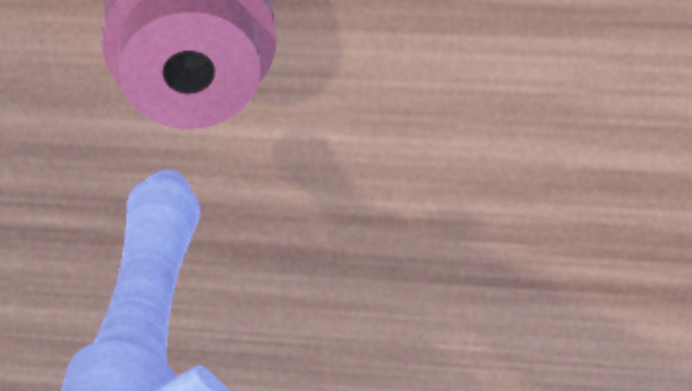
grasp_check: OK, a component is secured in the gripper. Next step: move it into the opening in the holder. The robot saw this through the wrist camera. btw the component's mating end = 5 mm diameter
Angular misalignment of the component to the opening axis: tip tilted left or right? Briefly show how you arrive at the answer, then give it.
Tip at [169, 181]
20 mm back along its center line: [140, 304]
If it were straight, that would be at [169, 317]
The difference has a component of 28.7 px left
At about 11.25 px/mm, that's 28.7 / 11.25 = 2.6 mm
Its rear end leans asin(2.6 / 20) = 7° that way, so its tip points right
=> Right
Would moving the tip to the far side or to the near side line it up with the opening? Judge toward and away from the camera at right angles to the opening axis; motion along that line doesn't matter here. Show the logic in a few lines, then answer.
Tip at [169, 181], opening at [188, 72]
Gap along the axis ≈ 8.2 mm
Pushed straight in, it lands at [169, 135]
Its miss has a component of 62.6 px to the far side
Scale that way ≈ 7.8 px/mm
Offset = 62.6 / 7.8 = 8.0 mm
=> Near side
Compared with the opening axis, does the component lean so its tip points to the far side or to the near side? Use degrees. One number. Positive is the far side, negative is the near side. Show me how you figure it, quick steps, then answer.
Tip at [169, 181]
20 mm back along its center line: [140, 304]
If it were straight, that would be at [169, 317]
The difference has a component of 10.6 px to the near side
At about 8.23 px/mm, that's 10.6 / 8.23 = 1.3 mm
Its rear end leans asin(1.3 / 20) = 4° that way, so its tip points to the far side
=> 4
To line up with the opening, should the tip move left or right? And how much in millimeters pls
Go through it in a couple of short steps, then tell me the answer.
Tip at [169, 181], opening at [188, 72]
Gap along the axis ≈ 8.2 mm
Pushed straight in, it lands at [169, 135]
Its miss has a component of 19.4 px left
Scale that way ≈ 9.59 px/mm
Offset = 19.4 / 9.59 = 2.0 mm
=> Right, 2.0 mm
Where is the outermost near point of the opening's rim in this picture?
[188, 50]
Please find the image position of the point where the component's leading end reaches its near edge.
[169, 169]
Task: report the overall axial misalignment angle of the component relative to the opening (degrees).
8°
